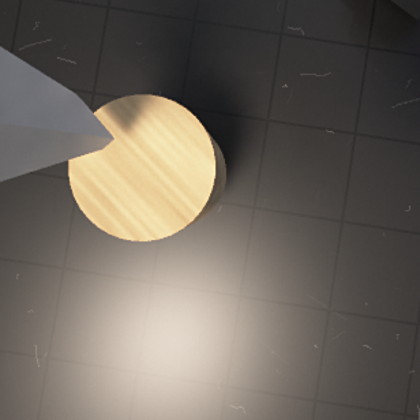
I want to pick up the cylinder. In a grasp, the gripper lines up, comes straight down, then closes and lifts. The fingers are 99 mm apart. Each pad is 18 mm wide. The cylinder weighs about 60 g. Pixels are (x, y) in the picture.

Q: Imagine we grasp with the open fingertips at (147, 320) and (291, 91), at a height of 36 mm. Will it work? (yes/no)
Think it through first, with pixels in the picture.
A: Way in: clear.
The fingers overlap it by 22 mm from their tips.
They meet a corner or a slope.
That's too steep for friction to hold.
Answer: no
